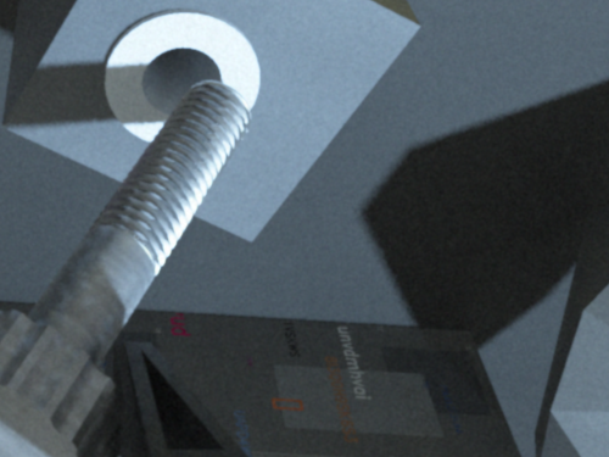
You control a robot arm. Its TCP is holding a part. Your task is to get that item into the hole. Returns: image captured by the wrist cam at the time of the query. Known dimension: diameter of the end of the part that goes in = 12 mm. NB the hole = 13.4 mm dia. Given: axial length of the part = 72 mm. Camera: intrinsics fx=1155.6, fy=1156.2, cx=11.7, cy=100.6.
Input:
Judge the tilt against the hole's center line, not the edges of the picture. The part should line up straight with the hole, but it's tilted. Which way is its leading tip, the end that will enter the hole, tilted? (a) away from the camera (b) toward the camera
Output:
b
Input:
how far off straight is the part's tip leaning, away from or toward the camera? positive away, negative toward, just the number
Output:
-5°
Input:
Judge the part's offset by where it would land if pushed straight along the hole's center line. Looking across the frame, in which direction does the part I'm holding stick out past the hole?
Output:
To the right.
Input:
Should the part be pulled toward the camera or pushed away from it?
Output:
pulled
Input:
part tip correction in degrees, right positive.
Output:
-29
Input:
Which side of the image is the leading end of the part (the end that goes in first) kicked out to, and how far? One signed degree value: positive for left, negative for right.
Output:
-29°
